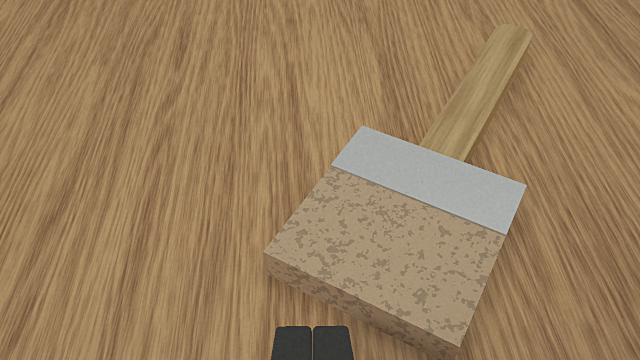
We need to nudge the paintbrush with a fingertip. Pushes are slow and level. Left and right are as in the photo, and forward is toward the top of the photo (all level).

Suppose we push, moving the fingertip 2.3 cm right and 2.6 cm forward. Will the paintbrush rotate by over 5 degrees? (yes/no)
no
